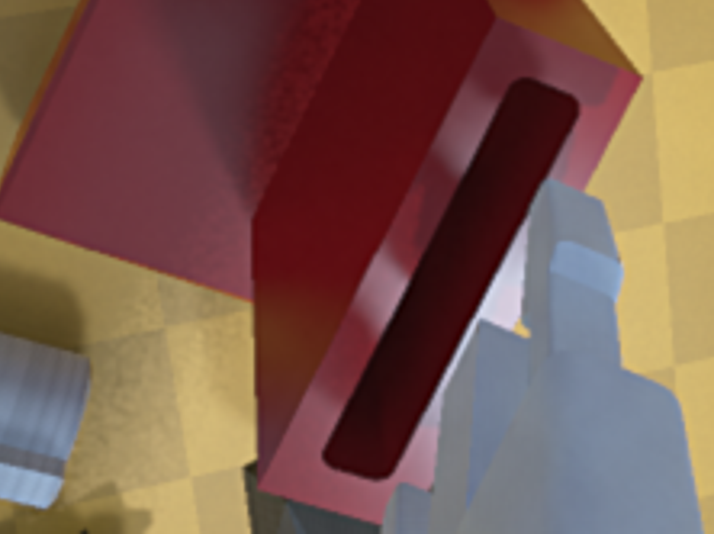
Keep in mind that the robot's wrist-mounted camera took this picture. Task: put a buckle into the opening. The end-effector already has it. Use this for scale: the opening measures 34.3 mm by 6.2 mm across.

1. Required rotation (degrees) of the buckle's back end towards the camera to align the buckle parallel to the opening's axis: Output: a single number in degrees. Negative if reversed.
-5

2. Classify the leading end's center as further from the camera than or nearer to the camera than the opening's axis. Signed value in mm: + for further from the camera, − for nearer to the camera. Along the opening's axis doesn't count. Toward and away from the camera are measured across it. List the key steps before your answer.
Leading end at (491, 363), opening at (450, 283)
Gap along the axis ≈ 6.3 mm
Pushed straight in, it lands at (473, 308)
Its miss has a component of 31.2 px further from the camera
Scale that way ≈ 11.57 px/mm
Offset = 31.2 / 11.57 = 2.7 mm
Answer: 2.7

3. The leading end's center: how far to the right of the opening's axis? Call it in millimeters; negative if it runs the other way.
1.1

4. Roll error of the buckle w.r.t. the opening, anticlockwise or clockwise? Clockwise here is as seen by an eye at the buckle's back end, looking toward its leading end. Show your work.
Across its leading end, its midline runs from (461, 350) to (521, 376)
Matched to the opening, that would run from (462, 348) to (520, 378)
So it's rolled about 3° anticlockwise
Answer: anticlockwise

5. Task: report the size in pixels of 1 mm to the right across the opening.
13.4

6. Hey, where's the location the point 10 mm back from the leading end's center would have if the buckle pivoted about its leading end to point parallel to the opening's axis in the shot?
(525, 469)

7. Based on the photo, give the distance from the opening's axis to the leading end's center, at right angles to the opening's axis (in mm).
2.9
